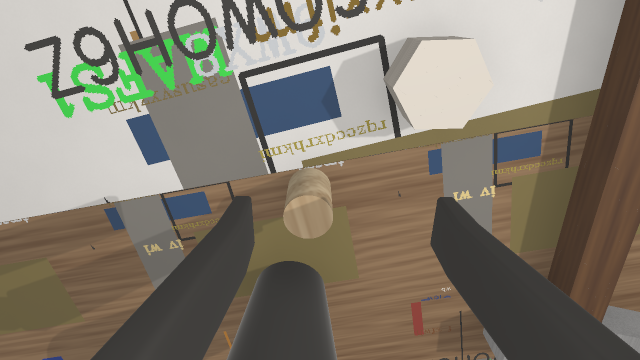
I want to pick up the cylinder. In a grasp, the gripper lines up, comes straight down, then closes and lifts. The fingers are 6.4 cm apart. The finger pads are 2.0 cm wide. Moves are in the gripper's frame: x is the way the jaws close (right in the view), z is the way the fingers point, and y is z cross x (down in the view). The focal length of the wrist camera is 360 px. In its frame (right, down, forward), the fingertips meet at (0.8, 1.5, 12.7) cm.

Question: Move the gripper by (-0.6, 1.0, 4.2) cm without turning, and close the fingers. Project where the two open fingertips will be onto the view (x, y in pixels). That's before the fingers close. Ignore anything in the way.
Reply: (256, 193) and (391, 194)

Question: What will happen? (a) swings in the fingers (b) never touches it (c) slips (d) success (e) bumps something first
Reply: d

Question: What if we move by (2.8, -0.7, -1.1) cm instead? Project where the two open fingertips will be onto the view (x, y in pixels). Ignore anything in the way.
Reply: (334, 221) and (534, 222)

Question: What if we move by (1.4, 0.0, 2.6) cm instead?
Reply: (295, 190) and (448, 191)
